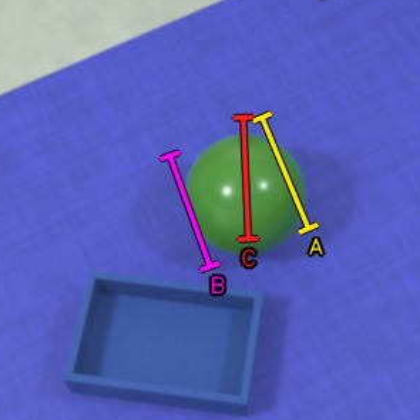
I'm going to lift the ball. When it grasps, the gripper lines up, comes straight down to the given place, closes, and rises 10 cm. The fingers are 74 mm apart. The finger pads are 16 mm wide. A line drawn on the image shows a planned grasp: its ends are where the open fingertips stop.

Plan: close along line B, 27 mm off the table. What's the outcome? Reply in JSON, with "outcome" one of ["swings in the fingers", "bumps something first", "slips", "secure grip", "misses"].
{"outcome": "slips"}
